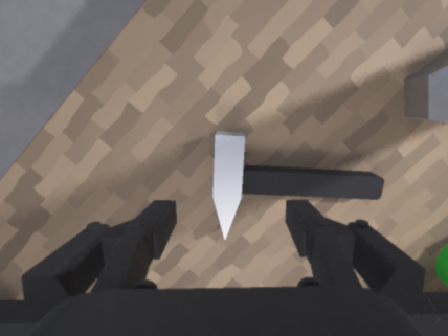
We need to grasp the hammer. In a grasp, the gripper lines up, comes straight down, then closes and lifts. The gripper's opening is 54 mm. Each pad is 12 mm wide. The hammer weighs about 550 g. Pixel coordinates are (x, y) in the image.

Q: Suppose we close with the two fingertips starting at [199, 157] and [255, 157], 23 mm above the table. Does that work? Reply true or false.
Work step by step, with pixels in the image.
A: Way in: clear.
The fingers overlap it by 5 mm from their tips.
Width at the pads: 27 mm
Once gripped, the pads press on it head-on.
Weight: about 550 g
Center of mass: [235, 176], 22 mm horizontally from the middle of where it's gripped
The pads can hold that.
Answer: true
